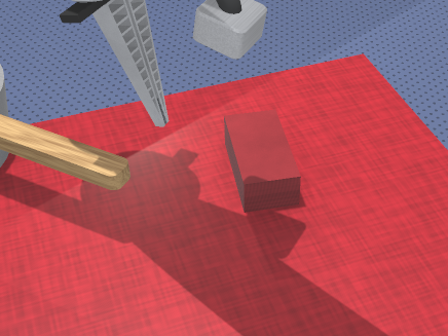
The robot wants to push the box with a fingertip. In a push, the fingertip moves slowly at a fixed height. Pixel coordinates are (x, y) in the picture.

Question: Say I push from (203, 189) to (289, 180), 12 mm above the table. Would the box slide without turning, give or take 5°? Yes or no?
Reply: No
